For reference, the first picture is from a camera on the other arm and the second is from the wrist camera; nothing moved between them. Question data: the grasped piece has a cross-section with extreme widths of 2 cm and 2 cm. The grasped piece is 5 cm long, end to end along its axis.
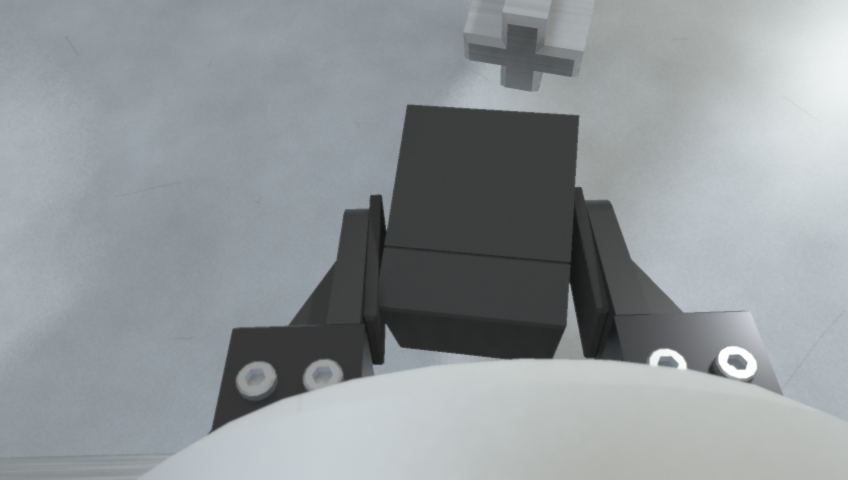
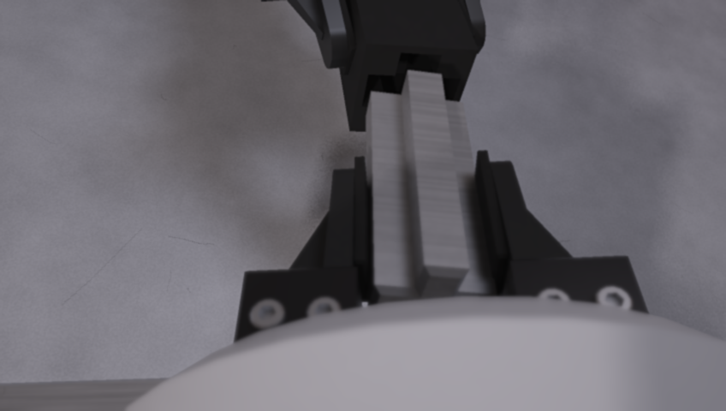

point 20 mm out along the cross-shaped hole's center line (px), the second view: (426, 151)
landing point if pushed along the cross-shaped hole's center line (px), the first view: (513, 130)
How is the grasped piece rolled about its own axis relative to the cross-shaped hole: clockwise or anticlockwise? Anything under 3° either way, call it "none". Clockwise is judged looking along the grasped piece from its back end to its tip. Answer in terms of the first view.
none
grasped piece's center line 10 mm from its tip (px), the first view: (532, 12)
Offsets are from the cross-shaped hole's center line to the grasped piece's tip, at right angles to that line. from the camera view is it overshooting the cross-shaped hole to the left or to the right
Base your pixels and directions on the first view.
to the right
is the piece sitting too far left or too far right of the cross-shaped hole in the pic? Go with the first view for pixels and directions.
too far right
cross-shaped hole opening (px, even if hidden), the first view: (491, 150)
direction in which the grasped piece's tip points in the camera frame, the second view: [0.00, -0.76, 0.65]
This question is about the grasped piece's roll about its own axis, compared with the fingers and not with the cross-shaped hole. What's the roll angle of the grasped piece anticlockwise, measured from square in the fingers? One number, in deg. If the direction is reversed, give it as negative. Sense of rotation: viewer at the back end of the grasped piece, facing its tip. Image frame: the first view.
-12.6
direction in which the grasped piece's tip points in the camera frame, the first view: [-0.25, 0.91, -0.32]
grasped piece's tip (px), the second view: (413, 106)
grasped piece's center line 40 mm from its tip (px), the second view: (427, 255)
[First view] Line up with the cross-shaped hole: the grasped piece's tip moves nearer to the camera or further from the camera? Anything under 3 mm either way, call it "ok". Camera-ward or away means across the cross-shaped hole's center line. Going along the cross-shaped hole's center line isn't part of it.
further
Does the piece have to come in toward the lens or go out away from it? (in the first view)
out
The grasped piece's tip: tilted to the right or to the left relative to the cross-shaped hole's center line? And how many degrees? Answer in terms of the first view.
left, 7.3°
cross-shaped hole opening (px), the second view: (410, 92)
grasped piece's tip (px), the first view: (520, 60)
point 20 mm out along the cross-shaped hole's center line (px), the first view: (502, 53)
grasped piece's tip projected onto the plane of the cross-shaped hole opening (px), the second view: (403, 67)
